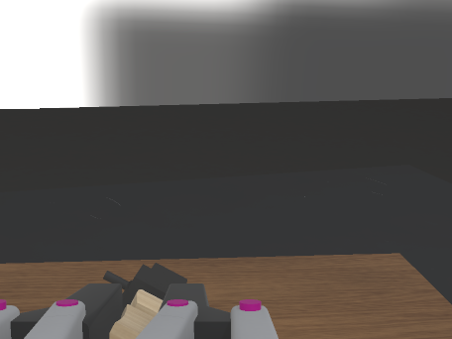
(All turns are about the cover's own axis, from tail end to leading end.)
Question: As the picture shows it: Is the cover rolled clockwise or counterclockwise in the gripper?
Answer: Clockwise

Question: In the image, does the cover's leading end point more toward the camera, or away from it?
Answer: Away
